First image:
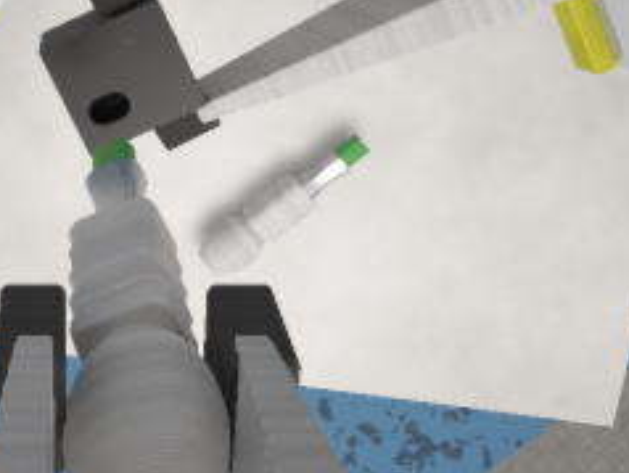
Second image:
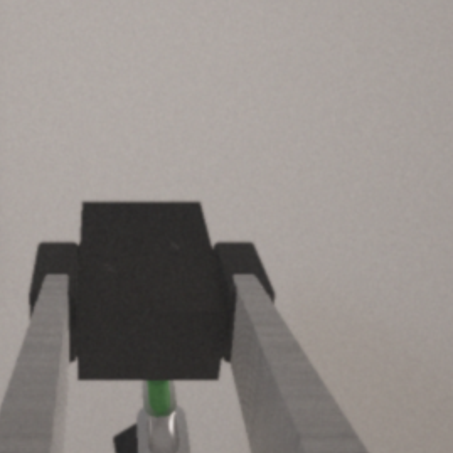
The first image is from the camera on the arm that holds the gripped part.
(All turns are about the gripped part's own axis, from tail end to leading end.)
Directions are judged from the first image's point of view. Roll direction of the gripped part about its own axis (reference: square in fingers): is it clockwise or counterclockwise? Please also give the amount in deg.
counterclockwise, 26 deg
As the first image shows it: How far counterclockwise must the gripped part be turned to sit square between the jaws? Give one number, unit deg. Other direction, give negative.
-26
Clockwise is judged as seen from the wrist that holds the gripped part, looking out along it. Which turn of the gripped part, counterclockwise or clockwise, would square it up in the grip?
clockwise
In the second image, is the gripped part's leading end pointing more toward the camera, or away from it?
toward
